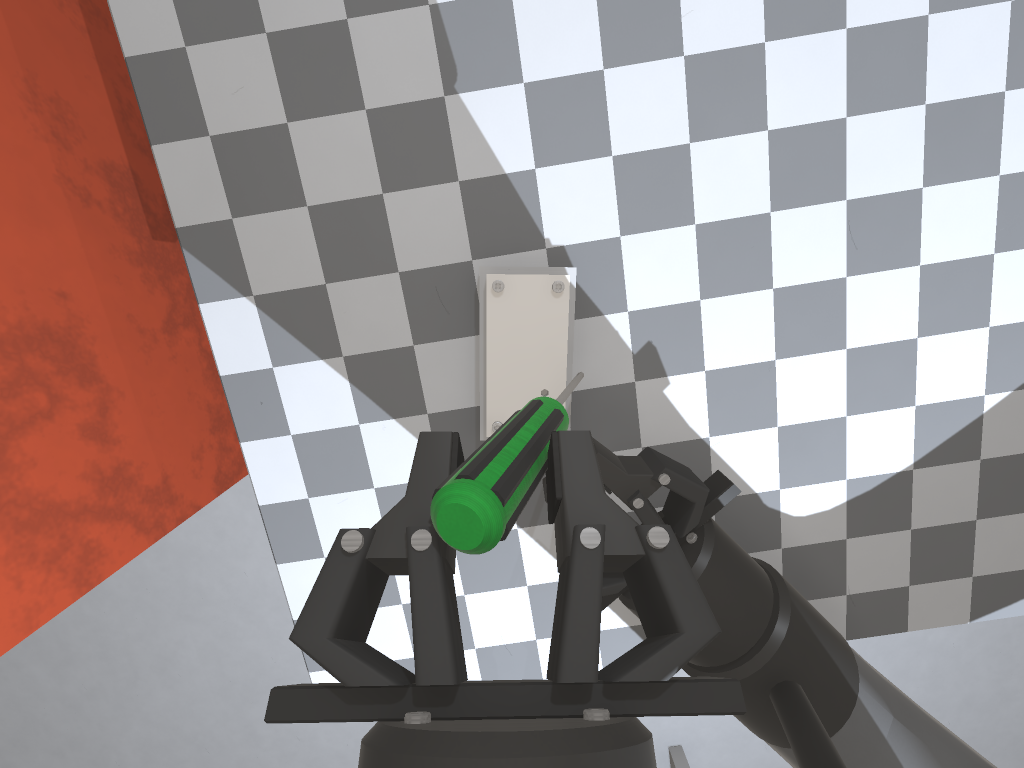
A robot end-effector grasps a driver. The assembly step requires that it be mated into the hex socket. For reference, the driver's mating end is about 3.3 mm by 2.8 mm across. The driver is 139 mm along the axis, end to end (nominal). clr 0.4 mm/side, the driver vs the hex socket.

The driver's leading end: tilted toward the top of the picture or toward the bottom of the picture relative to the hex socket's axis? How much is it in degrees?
Up, 2°
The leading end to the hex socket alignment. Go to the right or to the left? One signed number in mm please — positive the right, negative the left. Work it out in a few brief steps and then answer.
Leading end at [581, 374], hex socket at [544, 392]
Gap along the axis ≈ 3.2 mm
Pushed straight in, it lands at [580, 373]
Its miss has a component of 34.8 px to the right
Scale that way ≈ 2.02 px/mm
Offset = 34.8 / 2.02 = 17.2 mm
So: -17.2
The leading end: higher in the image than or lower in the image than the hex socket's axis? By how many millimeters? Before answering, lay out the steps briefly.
Leading end at [581, 374], hex socket at [544, 392]
Gap along the axis ≈ 3.2 mm
Pushed straight in, it lands at [580, 373]
Its miss has a component of 19.3 px toward the top of the picture
Scale that way ≈ 1.98 px/mm
Offset = 19.3 / 1.98 = 9.7 mm
So: Higher, 9.7 mm
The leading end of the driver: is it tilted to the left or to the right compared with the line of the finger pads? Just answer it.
Right
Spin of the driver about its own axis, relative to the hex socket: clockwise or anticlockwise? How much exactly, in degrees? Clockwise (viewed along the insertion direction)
Hard to tell from this view: probably between 30° clockwise and 6° anticlockwise. I'd look again from closer, or from another side.
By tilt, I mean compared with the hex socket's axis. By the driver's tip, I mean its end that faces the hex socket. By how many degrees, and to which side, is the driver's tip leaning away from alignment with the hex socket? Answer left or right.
19 degrees, right
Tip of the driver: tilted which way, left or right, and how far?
19° to the right
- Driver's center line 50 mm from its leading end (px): [557, 403]
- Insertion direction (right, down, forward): [-0.01, -0.21, 0.98]
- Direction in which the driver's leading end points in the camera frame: [0.32, -0.24, 0.92]
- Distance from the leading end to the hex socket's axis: 19.8 mm
